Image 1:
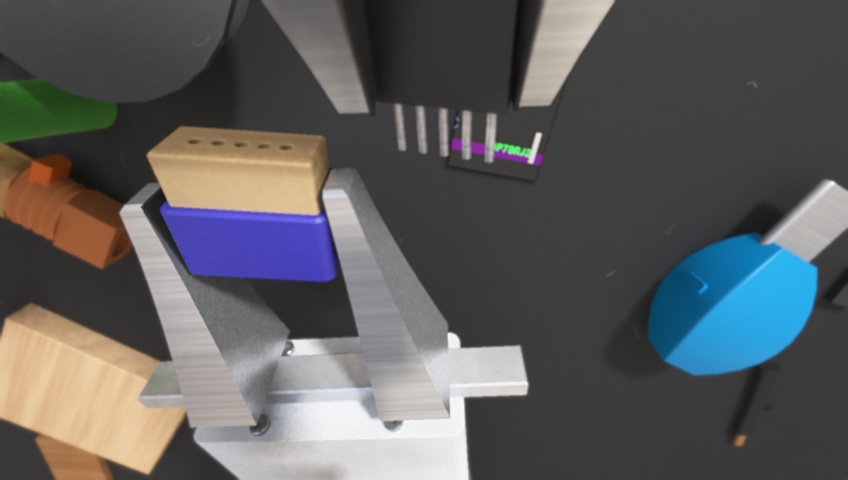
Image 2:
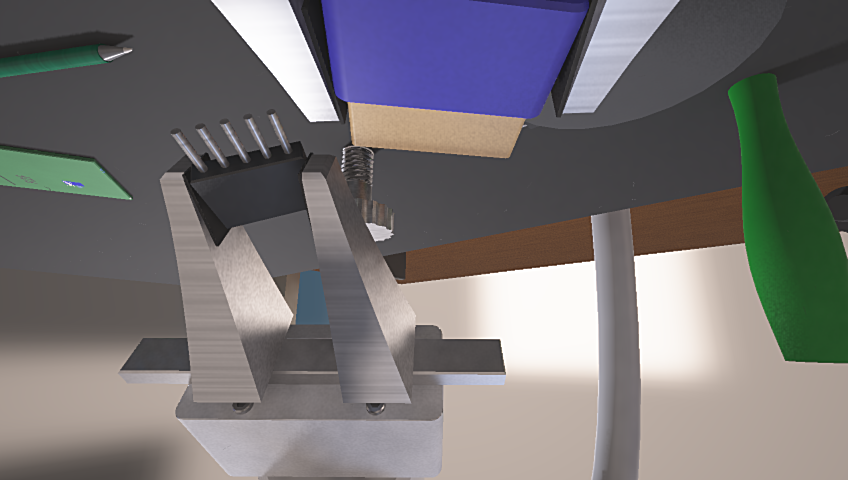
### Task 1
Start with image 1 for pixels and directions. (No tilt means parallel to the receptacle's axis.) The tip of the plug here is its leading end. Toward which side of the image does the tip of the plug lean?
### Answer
Right

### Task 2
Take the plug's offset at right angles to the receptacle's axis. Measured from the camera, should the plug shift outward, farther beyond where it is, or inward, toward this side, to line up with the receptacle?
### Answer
Outward

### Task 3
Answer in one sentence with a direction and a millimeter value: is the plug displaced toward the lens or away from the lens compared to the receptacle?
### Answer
It is displaced 8.0 mm toward the lens.

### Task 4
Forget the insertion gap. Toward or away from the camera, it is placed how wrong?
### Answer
Too much toward the camera

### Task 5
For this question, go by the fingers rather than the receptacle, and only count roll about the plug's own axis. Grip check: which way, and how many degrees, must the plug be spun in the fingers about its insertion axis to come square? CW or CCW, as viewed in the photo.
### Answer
CCW 17.8°

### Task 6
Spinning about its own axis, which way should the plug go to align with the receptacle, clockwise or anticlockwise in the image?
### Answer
It should go anticlockwise.

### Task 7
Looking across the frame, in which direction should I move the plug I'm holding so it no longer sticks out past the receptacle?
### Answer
To the left.

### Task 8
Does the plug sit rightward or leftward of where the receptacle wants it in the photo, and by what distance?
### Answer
Rightward, 30.7 mm

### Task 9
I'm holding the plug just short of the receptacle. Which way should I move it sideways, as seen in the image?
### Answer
Left.

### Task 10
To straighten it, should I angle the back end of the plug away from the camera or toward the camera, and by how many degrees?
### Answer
Away from the camera, 1.6 degrees

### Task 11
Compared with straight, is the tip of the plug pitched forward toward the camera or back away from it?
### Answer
The tip is pitched back away from the camera.

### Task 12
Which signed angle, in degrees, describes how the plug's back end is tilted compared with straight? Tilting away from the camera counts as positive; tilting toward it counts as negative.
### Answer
-1.6°
